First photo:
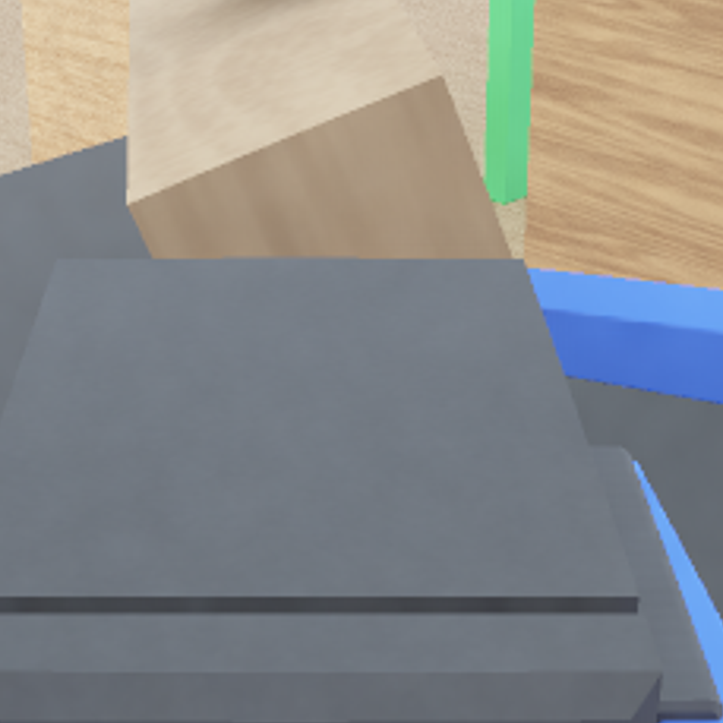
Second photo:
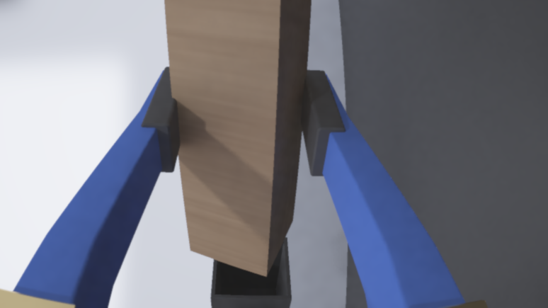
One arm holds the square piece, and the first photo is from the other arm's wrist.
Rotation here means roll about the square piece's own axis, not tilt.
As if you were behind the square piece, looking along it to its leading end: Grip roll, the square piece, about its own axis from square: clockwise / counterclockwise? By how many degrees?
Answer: Clockwise, 22°
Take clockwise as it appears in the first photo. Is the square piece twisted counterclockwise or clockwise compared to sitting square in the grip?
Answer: Counterclockwise
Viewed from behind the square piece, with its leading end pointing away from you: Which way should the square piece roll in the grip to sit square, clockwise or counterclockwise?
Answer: Counterclockwise
